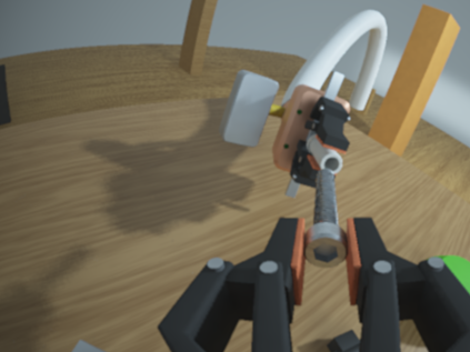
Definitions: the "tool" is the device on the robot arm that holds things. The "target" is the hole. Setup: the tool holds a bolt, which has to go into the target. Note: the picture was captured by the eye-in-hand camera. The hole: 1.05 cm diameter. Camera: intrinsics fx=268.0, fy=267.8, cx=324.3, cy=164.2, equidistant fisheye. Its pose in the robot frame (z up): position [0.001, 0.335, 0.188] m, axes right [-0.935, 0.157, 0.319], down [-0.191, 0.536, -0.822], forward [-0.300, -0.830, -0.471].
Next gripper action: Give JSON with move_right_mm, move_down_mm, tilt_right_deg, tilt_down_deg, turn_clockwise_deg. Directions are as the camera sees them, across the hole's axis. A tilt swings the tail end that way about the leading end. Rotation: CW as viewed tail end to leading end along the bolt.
{"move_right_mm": 10.7, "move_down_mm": 4.2, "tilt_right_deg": 13, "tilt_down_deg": 0, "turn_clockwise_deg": 0}
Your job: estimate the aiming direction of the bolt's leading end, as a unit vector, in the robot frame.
[-0.21, -0.96, -0.15]
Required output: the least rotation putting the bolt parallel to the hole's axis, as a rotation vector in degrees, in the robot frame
[3, -3, 12]
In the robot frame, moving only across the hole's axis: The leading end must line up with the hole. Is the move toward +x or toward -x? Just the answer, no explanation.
-x
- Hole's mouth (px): (331, 164)
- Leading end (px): (325, 176)
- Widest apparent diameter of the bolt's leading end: 17 px
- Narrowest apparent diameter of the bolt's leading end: 16 px
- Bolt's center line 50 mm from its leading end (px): (325, 226)
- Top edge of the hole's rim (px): (331, 157)
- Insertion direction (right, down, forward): [-0.22, -0.35, 0.91]
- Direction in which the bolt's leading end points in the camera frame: [0.00, -0.35, 0.94]
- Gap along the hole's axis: 27.8 mm
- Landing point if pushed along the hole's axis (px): (315, 159)
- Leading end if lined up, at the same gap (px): (343, 181)
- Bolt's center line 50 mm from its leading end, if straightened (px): (354, 225)
